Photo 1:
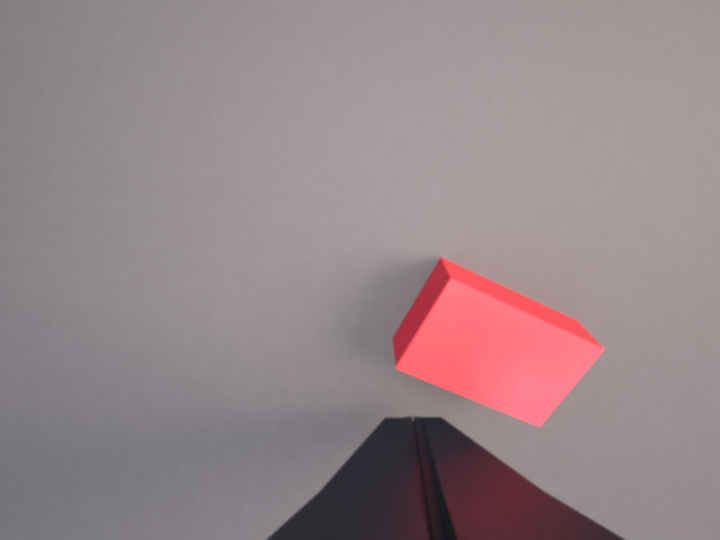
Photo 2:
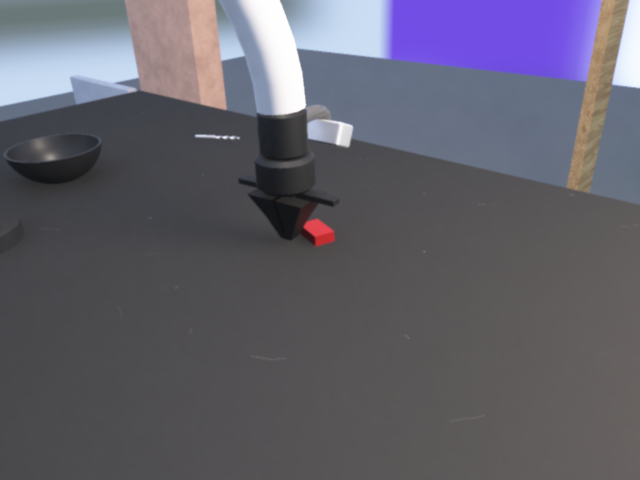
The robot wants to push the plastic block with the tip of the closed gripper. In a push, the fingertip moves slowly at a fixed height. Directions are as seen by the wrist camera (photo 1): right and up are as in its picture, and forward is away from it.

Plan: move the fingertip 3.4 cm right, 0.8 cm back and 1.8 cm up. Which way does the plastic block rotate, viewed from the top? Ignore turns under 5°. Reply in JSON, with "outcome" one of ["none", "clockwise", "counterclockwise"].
{"outcome": "counterclockwise"}

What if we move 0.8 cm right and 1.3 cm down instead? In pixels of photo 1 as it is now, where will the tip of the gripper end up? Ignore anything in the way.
(447, 495)

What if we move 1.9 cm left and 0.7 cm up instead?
(329, 407)

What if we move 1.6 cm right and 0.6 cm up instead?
(480, 410)
